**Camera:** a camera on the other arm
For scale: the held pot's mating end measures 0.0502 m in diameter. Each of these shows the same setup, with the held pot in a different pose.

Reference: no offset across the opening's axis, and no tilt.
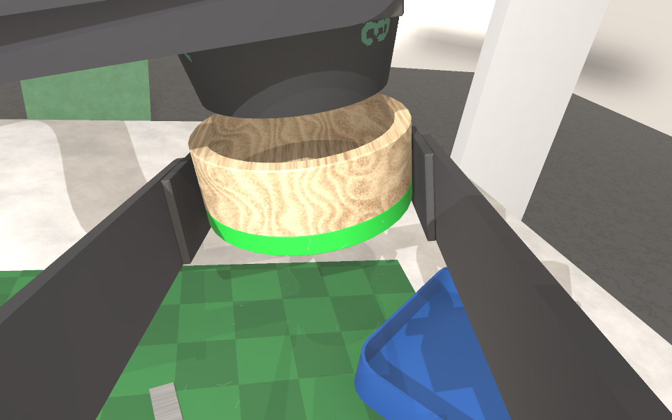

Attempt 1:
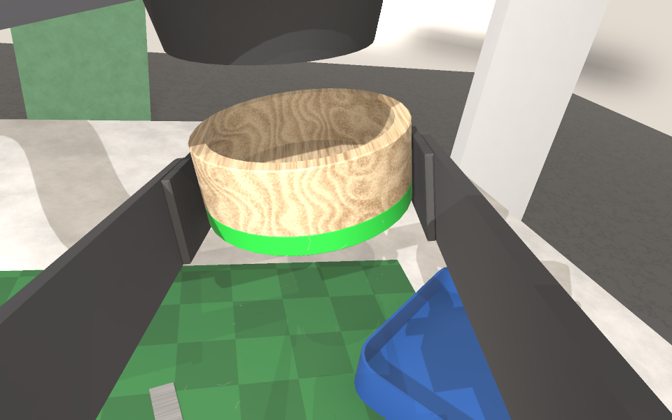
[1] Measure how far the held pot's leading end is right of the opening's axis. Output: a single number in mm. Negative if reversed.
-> -4.3
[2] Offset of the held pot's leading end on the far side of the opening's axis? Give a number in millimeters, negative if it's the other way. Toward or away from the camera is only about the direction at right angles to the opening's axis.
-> -6.0
